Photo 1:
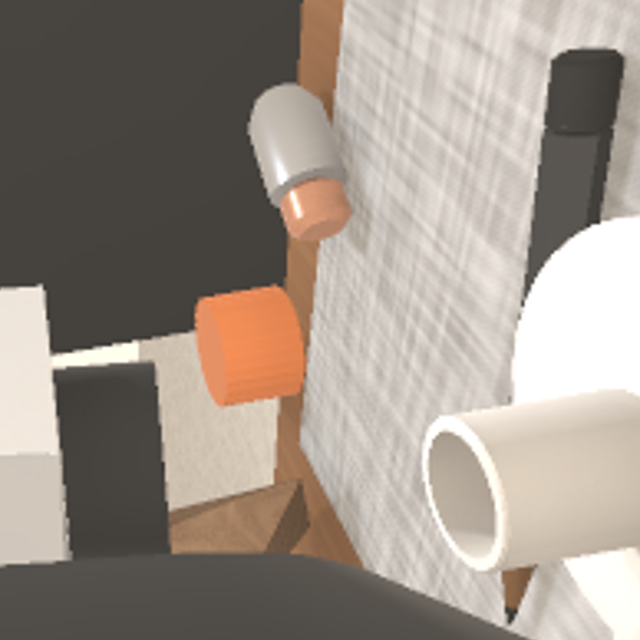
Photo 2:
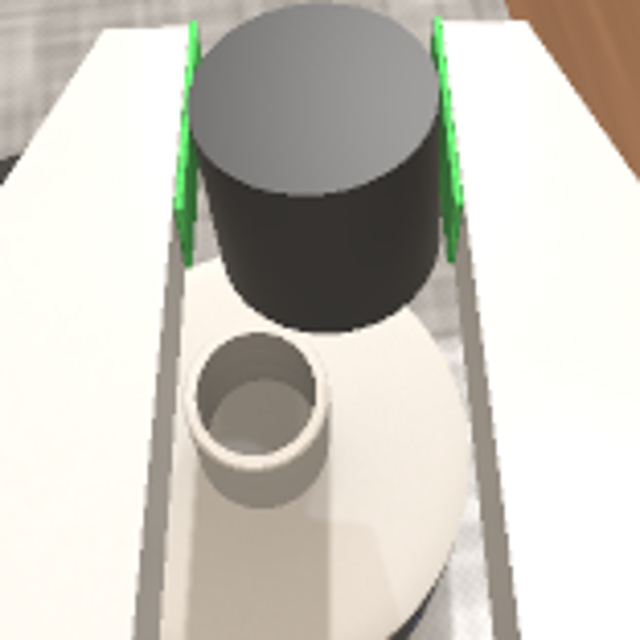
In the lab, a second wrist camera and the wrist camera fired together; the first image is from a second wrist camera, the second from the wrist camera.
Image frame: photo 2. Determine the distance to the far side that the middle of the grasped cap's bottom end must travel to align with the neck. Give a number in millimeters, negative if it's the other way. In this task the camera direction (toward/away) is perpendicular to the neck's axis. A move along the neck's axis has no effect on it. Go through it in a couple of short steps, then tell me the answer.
Photo 2: leading end at [330, 235], neck at [256, 392]
Photo 1: leading end at [163, 459], neck at [460, 494]
Let g be the gap along the axis, d the offset away from photo 2's camera, and s the offset to the right in photo 2
s ≈ 8.9 mm
In photo 2 it looks 12.2 mm out along the axis: 0.29 g + 0.95 d - 0.11 s = 12.2
In photo 1 it looks 26.1 mm out along the axis: 0.91 g + 0.24 d - 0.35 s = 26.1
Solving: g = 30.9 mm, d = 4.4 mm
=> -4.4
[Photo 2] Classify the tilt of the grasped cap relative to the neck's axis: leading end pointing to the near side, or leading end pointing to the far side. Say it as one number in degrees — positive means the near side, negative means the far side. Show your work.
If it were straight, the grasped cap would be seen about 24° from end-on
It's seen about 34° from end-on
Its tail end leans 34 - 24 = 10° to the far side, so its leading end points to the near side
=> 10
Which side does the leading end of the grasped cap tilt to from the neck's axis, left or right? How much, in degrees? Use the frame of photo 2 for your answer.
Right, 3 degrees
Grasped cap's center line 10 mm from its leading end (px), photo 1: [67, 465]
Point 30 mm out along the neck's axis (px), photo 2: [238, 292]
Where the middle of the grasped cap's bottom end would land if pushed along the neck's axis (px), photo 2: [330, 347]
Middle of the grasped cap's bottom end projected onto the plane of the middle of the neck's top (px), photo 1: [457, 408]
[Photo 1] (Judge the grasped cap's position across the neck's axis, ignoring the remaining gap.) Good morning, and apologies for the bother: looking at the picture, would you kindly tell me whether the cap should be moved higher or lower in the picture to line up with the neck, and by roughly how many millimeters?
Lower, by 8.7 mm
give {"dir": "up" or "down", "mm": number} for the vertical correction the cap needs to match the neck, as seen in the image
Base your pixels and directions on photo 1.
{"dir": "down", "mm": 8.7}
